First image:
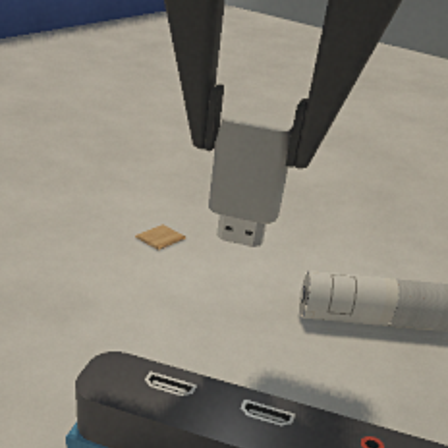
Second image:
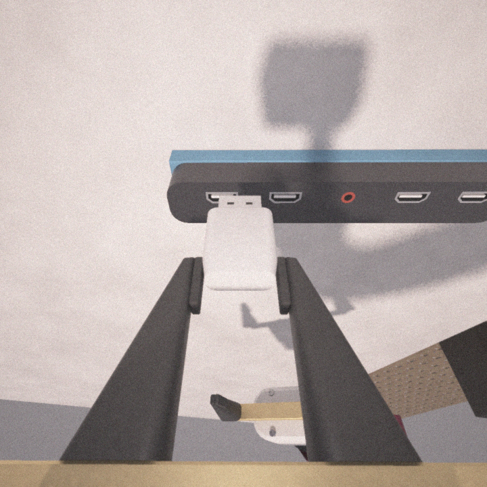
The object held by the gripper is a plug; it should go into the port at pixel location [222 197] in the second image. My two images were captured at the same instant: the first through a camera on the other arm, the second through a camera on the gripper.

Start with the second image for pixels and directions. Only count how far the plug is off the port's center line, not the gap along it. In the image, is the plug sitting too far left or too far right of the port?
Right
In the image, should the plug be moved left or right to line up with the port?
Left
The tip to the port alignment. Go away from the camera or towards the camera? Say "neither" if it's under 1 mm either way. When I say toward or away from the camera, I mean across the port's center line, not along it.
Away
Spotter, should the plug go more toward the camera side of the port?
No
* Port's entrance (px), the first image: [169, 384]
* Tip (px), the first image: [238, 240]
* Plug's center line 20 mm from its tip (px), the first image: [249, 174]
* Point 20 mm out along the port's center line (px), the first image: [173, 333]
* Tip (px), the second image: [239, 200]
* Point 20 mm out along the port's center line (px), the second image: [220, 224]
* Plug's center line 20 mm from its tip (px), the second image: [239, 242]
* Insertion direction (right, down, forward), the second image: [0.00, -0.74, 0.67]
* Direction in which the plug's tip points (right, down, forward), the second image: [0.00, -0.74, 0.67]
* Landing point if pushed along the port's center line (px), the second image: [239, 145]
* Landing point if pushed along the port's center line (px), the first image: [222, 344]
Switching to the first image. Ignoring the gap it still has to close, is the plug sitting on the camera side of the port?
No
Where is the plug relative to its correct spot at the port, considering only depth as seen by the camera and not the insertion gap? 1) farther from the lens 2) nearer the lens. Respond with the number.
1
